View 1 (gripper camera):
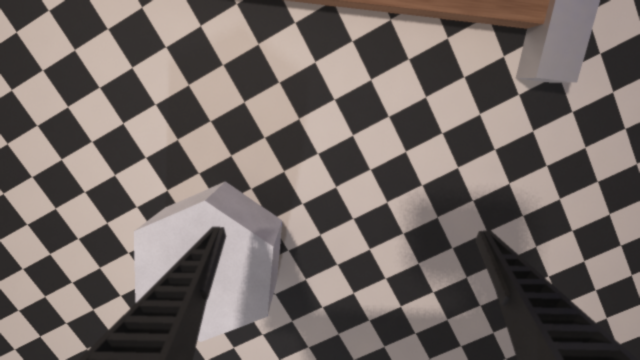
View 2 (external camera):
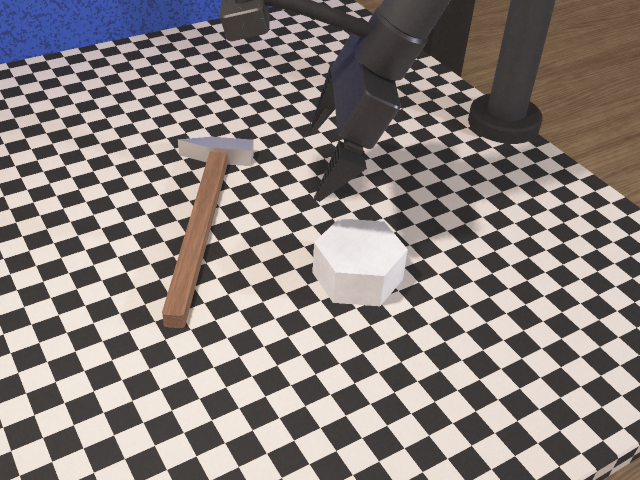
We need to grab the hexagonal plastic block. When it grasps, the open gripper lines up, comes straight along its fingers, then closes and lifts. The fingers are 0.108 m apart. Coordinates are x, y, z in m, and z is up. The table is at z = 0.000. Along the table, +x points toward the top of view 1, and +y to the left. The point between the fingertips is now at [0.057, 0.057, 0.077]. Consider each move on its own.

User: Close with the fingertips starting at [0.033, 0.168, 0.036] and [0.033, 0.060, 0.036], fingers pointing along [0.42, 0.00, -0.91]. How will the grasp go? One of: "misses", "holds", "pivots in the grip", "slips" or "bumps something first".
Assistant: bumps something first

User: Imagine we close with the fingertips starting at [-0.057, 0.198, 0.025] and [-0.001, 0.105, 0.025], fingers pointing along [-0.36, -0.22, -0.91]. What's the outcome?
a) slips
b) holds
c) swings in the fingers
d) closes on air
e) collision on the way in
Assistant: e

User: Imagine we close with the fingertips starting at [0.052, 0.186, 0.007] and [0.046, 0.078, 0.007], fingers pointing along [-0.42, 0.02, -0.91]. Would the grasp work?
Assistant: No

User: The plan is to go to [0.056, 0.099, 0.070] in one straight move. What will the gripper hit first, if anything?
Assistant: Nothing

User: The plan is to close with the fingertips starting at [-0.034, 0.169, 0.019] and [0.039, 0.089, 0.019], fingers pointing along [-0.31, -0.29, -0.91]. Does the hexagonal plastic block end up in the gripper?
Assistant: Yes

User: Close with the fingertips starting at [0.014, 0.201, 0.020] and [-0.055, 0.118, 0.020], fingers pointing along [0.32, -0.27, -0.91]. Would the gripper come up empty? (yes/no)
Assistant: yes
